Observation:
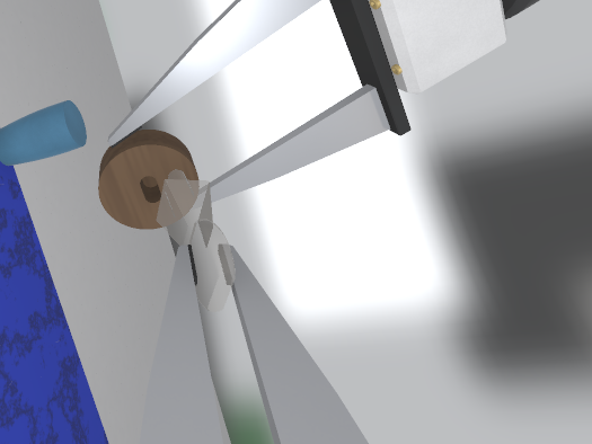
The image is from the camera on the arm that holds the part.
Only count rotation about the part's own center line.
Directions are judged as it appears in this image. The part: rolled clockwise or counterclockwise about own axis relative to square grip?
Clockwise

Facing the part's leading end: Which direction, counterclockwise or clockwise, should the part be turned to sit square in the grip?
Clockwise

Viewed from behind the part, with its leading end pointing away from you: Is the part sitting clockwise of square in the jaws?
Yes
